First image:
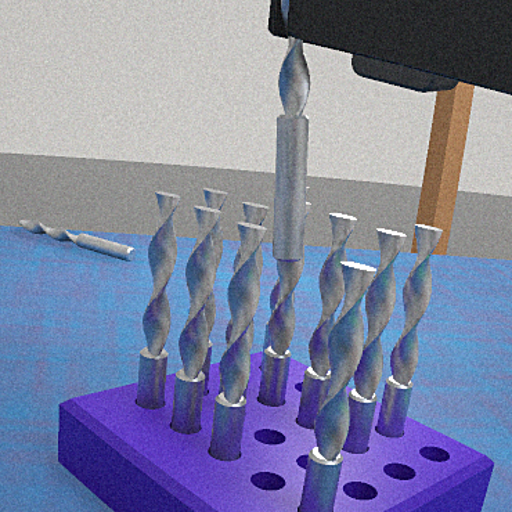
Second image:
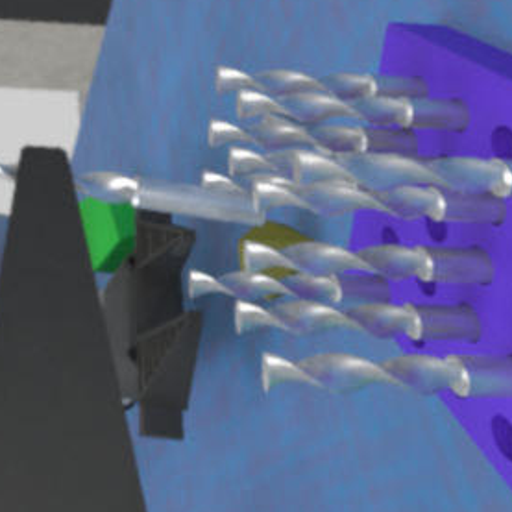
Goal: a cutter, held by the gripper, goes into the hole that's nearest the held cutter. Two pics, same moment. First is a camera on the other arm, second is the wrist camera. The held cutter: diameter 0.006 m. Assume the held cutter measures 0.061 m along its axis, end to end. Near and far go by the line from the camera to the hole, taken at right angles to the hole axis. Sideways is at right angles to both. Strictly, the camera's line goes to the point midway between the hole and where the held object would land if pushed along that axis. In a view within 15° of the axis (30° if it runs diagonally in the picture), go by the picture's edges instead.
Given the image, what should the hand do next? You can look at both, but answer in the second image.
Tilt the cutter's back end 5.7° toward the bottom of the picture, pivoting on its leading end. Shift the cutter 1.5 mm toward the bottom of the picture and 0.9 mm to the far side. Then slide it straight in.
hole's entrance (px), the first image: [269, 436]
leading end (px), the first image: [287, 259]
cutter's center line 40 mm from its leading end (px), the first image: [295, 47]
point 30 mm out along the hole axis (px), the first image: [289, 300]
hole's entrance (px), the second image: [435, 225]
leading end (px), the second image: [262, 210]
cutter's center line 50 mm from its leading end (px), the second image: [23, 174]
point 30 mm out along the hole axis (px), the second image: [298, 220]
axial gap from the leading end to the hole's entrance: 37.8 mm
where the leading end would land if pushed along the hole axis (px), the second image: [437, 217]
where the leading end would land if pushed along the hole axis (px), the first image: [263, 433]

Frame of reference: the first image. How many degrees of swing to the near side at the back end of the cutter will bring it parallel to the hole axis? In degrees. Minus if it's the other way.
2.6
